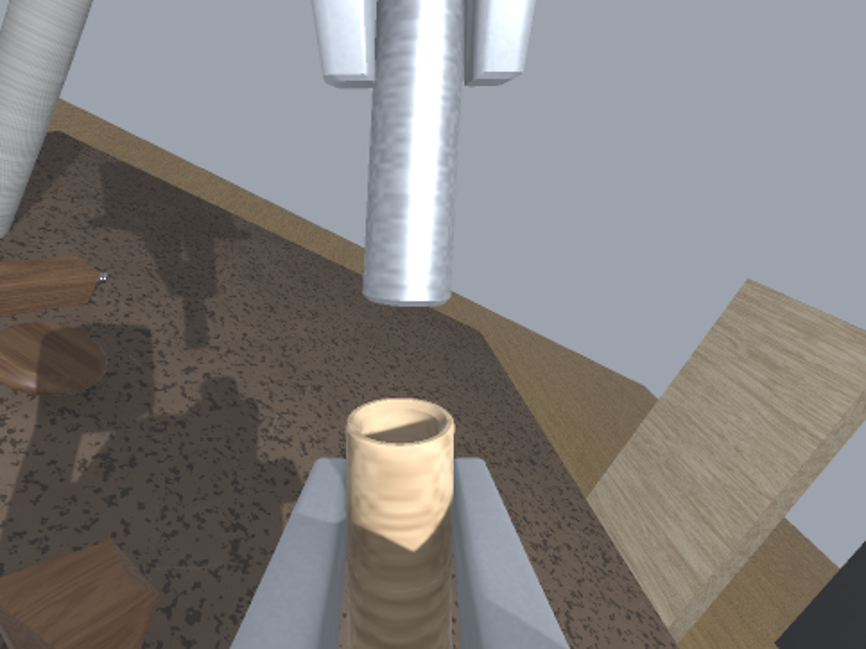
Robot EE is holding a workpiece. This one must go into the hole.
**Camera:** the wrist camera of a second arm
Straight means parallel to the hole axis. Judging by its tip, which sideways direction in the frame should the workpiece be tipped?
Right
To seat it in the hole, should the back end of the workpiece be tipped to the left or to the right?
left
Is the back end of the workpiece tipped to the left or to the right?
right
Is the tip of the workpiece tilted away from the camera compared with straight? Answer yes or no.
no
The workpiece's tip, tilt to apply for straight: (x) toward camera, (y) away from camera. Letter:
y
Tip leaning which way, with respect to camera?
Toward the camera.
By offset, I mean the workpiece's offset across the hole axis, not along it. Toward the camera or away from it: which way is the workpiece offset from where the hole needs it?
Toward
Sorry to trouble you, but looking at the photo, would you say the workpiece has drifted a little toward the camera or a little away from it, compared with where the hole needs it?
toward
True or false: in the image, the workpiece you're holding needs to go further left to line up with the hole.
True
